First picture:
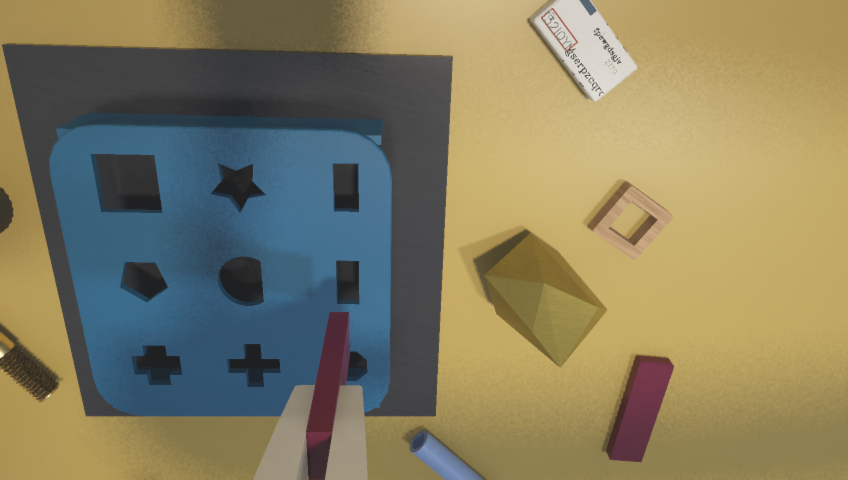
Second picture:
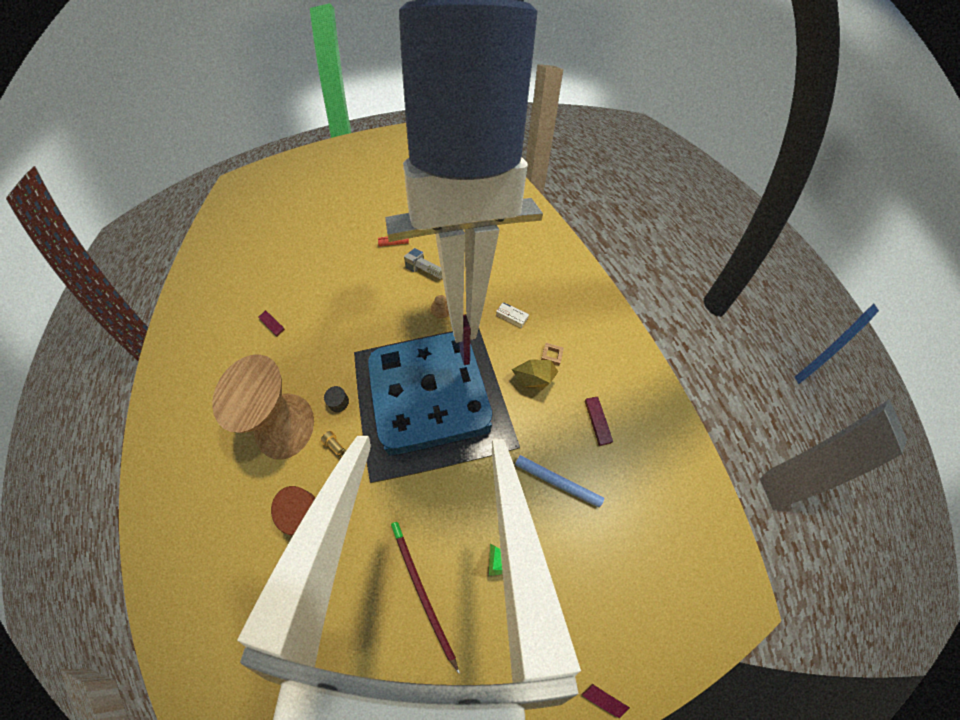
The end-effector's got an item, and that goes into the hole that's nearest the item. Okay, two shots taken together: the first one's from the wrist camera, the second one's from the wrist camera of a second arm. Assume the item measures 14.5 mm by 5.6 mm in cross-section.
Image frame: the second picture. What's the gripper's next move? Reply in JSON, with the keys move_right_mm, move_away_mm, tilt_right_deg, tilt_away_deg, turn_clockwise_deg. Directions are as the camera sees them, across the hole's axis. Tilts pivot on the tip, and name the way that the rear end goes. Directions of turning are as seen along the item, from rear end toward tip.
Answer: {"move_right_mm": -0.1, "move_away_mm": 0.6, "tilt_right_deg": 0, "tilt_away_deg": 0, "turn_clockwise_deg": 0}
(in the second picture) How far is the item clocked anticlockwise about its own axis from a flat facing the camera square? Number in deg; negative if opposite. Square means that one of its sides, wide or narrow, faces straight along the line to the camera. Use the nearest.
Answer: 14
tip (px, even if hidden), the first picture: (340, 331)
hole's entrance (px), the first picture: (347, 282)
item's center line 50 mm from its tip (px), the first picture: (320, 453)
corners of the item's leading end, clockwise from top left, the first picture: (332, 312), (346, 312), (347, 350), (333, 350)
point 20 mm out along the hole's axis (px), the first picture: (342, 313)
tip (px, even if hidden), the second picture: (465, 358)
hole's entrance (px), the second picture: (464, 374)
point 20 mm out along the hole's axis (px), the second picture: (464, 363)
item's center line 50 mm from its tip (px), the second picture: (464, 322)
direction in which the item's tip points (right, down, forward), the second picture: [-0.03, 0.53, 0.84]
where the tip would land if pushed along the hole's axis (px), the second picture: (465, 375)
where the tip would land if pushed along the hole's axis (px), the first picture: (347, 284)
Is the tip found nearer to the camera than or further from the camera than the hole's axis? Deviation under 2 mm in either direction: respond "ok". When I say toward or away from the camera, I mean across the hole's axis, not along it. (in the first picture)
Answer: ok
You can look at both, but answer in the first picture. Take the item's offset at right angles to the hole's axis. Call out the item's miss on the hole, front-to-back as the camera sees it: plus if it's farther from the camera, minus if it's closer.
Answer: +0.6 mm
